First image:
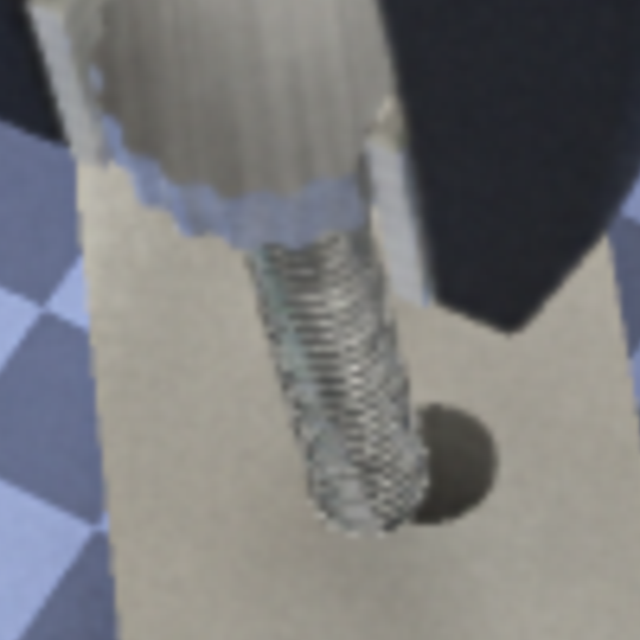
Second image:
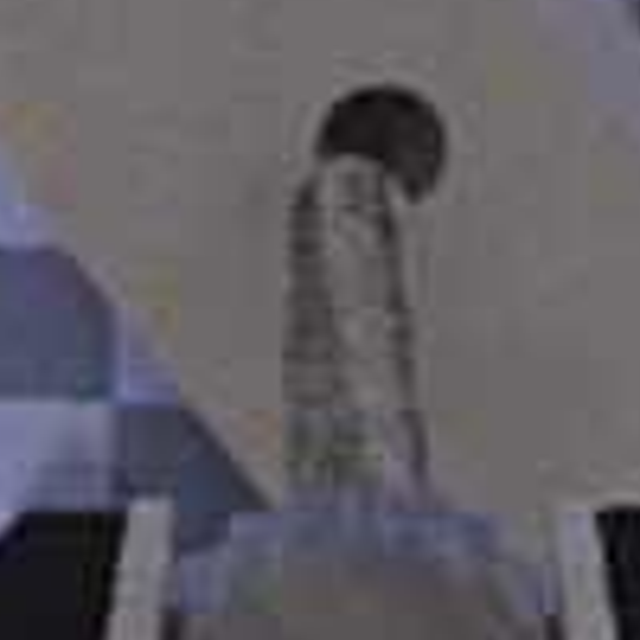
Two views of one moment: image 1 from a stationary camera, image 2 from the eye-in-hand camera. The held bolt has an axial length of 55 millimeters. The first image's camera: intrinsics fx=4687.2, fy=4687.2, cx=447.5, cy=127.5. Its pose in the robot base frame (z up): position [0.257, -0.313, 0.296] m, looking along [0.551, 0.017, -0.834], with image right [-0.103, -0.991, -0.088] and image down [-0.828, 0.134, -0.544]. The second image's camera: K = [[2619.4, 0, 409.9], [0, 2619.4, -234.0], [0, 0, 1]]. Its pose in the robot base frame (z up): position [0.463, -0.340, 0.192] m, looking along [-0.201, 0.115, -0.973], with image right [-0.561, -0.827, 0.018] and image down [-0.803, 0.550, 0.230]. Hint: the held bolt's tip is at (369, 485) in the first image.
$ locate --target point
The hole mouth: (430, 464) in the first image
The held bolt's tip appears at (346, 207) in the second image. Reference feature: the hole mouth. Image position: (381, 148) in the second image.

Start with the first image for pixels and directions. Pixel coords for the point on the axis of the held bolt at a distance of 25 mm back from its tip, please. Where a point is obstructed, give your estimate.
(325, 305)
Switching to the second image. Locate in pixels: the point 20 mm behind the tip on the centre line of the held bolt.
(351, 354)
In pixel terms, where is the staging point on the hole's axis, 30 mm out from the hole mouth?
(386, 348)
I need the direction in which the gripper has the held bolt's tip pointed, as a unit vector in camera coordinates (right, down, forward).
[-0.04, -0.27, 0.96]
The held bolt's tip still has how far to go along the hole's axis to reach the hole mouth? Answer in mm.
1.3 mm
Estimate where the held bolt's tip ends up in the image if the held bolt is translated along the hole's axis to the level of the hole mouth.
(346, 200)
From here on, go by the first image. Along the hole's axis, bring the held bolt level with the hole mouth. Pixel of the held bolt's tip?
(371, 495)
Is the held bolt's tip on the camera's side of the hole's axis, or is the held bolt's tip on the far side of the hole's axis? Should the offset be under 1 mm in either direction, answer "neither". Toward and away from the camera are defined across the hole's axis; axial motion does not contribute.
camera's side
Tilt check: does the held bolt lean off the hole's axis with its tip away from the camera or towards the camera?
away
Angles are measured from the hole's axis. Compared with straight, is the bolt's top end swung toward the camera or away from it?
The top end is swung toward the camera.
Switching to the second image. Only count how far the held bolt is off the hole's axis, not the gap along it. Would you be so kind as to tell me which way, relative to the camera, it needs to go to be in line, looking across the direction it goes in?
Toward the camera
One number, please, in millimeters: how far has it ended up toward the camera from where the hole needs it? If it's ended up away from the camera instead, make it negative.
-3.7 mm
